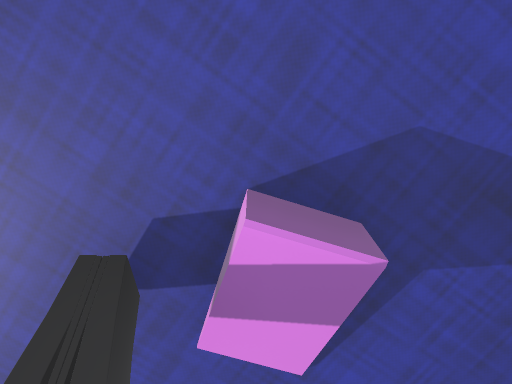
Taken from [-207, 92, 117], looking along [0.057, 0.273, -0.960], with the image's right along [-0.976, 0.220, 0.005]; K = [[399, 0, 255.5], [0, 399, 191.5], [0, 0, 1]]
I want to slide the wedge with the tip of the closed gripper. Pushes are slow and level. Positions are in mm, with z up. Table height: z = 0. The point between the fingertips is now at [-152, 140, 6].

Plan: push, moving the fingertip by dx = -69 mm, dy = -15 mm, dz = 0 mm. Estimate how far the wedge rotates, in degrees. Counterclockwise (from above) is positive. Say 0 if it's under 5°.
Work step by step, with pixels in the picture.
The push goes from [111, 276] to [326, 181].
In the picture, it goes mostly right.
The center of mass is at [285, 279]. Projected to the push's height, it's at [284, 274].
The push's line passes above the center of mass.
Pushing right, above the center of mass, turns it clockwise.
Answer: -35
